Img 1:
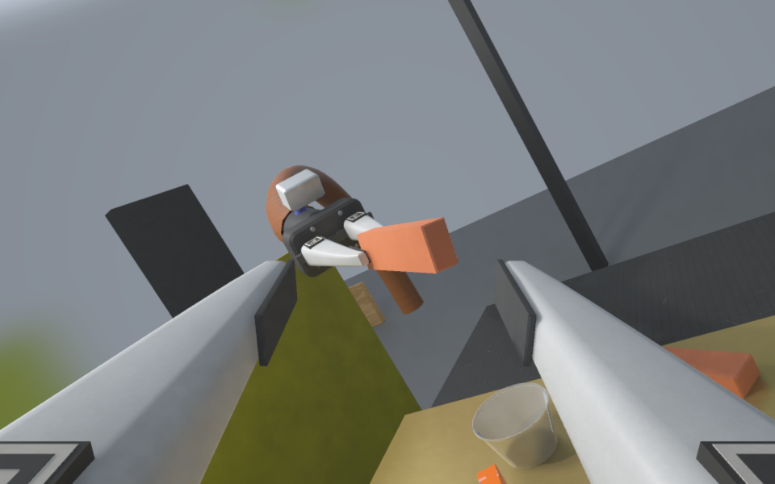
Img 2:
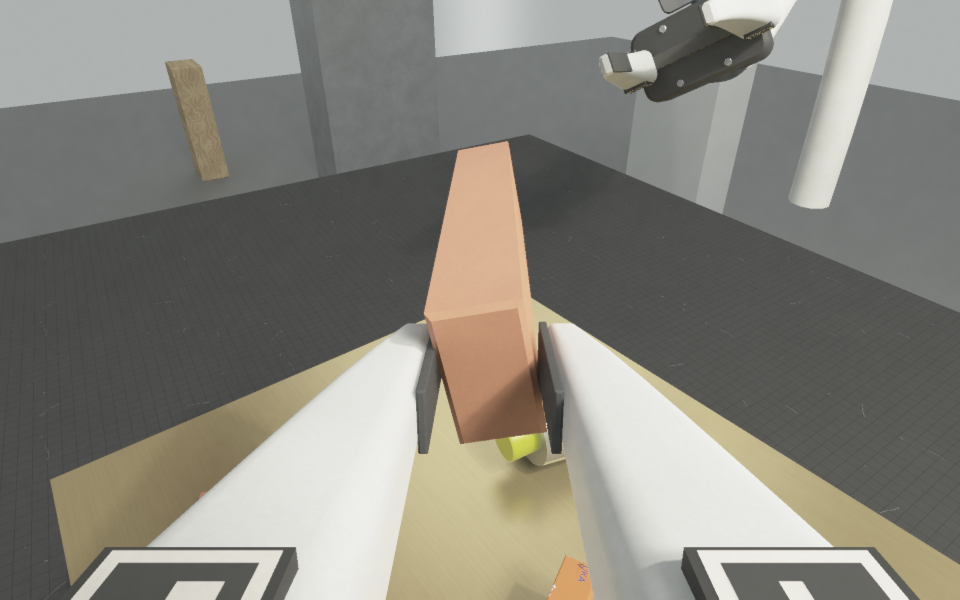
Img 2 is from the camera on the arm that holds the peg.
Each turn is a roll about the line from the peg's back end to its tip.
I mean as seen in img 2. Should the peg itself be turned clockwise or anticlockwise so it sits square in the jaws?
clockwise

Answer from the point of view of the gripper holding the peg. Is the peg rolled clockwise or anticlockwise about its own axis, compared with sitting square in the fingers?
anticlockwise
